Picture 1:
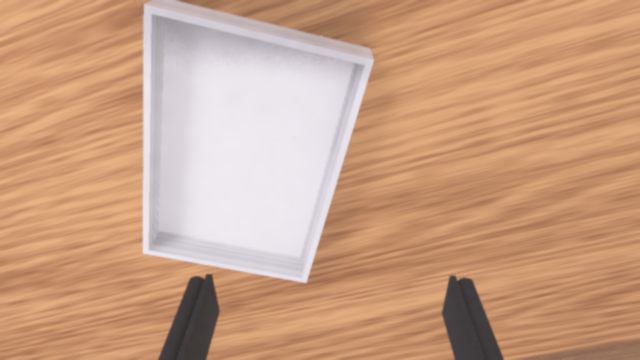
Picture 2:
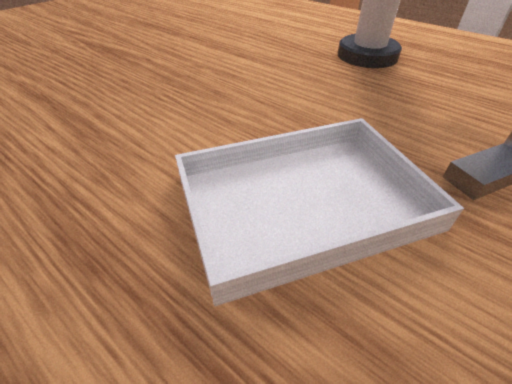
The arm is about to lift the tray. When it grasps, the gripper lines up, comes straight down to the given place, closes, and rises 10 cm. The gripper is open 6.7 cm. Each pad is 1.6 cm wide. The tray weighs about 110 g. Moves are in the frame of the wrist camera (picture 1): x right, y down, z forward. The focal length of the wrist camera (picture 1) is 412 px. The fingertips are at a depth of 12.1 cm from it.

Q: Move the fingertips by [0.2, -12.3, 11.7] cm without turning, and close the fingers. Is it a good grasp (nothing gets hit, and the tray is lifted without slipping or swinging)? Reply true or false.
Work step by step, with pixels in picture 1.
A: Open fingertips: [270, 24] and [386, 23]
Their height above the table: 0.3 cm
Way in: a finger hits the tray at [265, 33].
Answer: false
